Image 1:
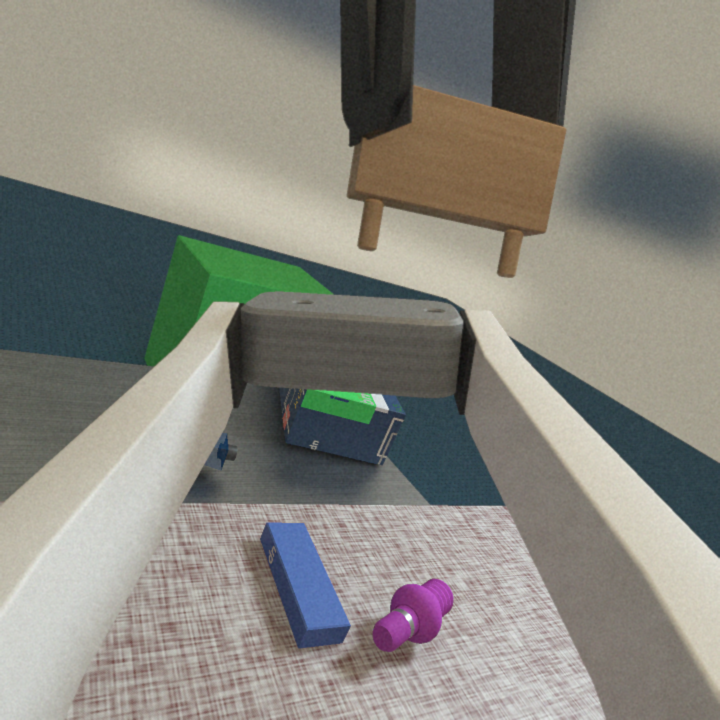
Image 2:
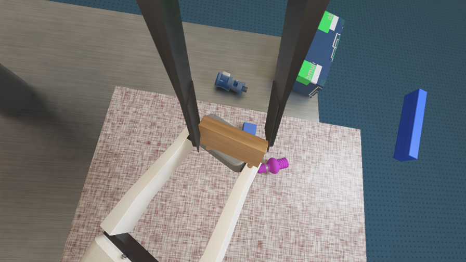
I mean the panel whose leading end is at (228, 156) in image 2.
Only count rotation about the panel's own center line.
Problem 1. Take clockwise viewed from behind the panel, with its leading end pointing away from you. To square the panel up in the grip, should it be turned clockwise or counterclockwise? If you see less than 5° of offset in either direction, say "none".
Counterclockwise
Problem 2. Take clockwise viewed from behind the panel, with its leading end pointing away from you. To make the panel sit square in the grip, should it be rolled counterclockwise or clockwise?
Counterclockwise
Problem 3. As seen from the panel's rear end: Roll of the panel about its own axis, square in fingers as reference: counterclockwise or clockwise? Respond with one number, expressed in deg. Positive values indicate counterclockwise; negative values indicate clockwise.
-23
